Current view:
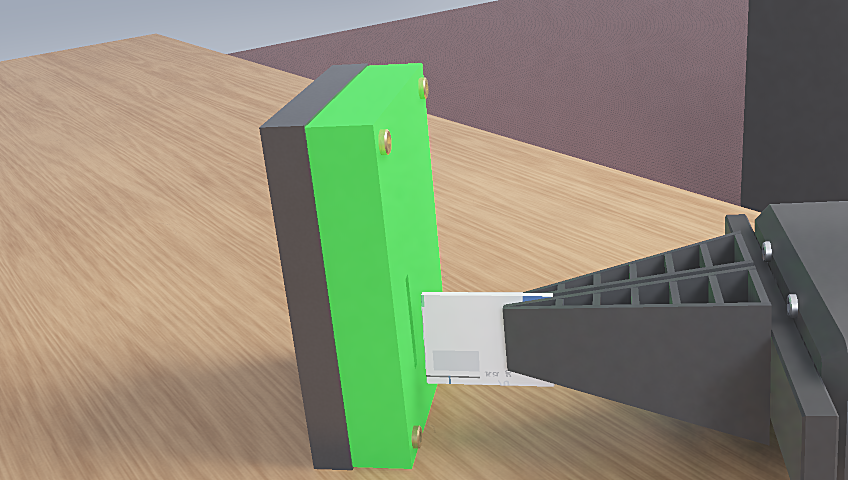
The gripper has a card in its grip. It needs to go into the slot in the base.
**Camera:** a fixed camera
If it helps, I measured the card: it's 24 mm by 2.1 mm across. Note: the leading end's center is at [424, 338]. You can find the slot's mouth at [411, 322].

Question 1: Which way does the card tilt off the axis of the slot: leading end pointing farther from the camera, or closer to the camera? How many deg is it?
0°

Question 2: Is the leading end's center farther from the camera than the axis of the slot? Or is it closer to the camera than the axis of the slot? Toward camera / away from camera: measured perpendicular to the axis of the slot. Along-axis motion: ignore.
Farther

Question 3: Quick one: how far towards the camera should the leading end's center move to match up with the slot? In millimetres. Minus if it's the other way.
4.1

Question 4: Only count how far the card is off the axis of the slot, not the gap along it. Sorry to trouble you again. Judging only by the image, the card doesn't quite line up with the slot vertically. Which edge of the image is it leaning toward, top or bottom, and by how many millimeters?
Bottom, 3.8 mm

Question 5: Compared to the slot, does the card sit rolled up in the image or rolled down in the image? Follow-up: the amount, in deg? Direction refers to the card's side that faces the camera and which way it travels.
Up, 4°

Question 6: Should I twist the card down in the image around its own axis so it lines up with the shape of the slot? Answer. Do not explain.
Yes
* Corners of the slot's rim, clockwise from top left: [407, 273], [417, 363], [415, 369], [405, 279]
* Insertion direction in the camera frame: [-0.98, 0.01, 0.19]
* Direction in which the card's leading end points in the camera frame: [-0.98, 0.00, 0.19]
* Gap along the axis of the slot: 2.4 mm
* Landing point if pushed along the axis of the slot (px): [414, 338]
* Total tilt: 1°
